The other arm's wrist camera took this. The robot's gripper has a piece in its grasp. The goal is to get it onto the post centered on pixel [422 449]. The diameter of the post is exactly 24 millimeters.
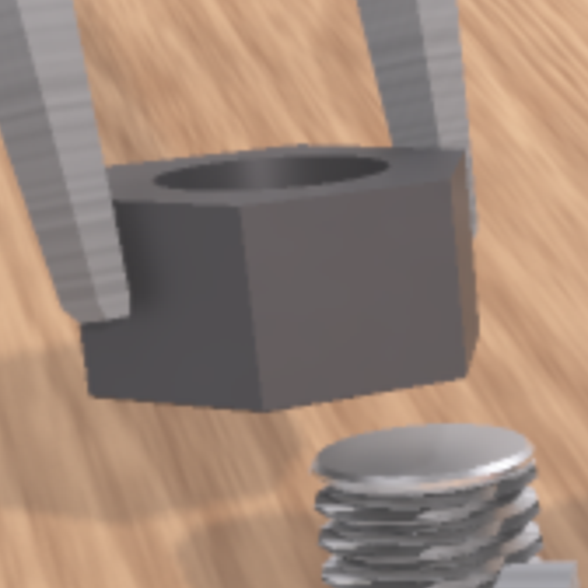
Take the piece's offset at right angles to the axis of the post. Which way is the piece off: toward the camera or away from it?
Away from the camera, 12.7 mm.
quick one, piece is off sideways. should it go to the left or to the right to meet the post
to the right
